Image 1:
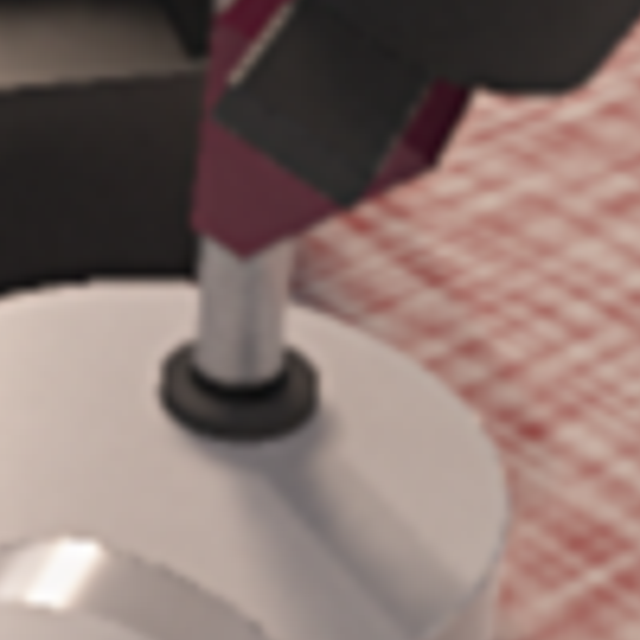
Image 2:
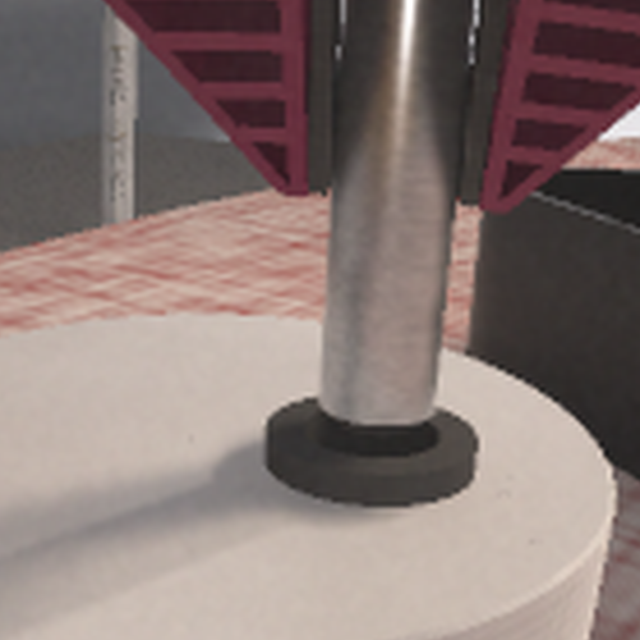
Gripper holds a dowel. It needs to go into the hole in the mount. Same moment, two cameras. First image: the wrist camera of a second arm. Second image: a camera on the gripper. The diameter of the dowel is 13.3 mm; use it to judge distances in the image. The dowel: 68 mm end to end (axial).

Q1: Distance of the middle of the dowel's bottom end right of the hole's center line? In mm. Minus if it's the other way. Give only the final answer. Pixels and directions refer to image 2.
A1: +0.3
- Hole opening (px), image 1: (239, 376)
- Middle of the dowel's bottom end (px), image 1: (237, 368)
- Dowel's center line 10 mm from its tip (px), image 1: (241, 313)
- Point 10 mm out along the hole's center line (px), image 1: (242, 321)
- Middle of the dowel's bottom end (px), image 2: (375, 420)
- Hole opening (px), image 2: (372, 430)
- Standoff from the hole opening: 1.2 mm
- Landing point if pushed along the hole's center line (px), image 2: (374, 429)
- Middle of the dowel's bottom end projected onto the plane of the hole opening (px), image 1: (237, 374)
